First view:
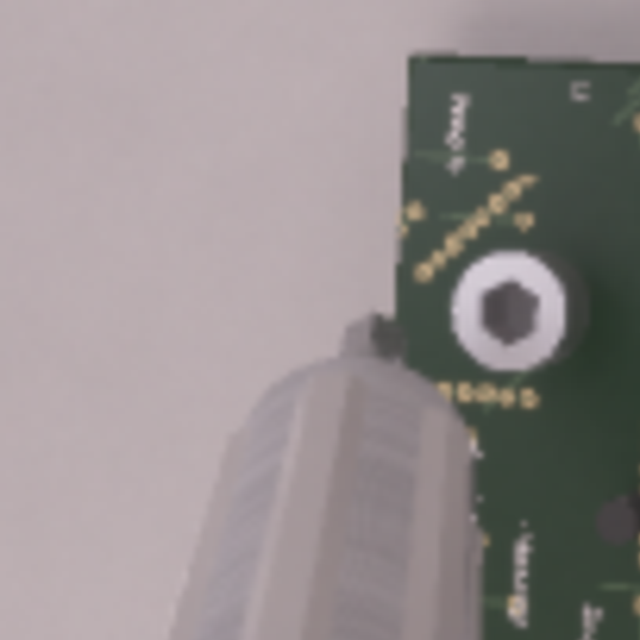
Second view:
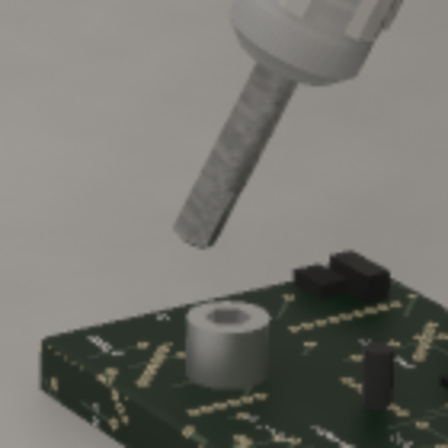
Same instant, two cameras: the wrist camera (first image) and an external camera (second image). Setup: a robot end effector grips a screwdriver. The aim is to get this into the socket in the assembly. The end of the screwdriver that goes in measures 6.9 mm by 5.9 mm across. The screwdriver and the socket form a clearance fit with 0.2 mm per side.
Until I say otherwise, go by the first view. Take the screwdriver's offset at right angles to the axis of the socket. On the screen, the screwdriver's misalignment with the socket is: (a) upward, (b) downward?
(b) downward
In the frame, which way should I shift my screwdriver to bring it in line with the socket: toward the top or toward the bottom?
top
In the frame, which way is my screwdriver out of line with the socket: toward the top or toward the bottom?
bottom
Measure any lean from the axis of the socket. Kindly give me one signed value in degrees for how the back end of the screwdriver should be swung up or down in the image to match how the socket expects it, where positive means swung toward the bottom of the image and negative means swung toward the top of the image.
-18.2°
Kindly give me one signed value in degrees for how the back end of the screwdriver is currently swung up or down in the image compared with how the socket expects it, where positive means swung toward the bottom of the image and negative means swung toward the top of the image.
+18.2°
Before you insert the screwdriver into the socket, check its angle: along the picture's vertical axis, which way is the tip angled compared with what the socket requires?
Up
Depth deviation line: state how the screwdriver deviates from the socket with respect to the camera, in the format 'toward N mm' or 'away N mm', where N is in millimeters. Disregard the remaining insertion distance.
away 9.3 mm
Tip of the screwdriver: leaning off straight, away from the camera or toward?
Away
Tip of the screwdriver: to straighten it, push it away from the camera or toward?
Toward
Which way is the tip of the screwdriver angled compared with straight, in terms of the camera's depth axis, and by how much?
Away from the camera, 16.1°
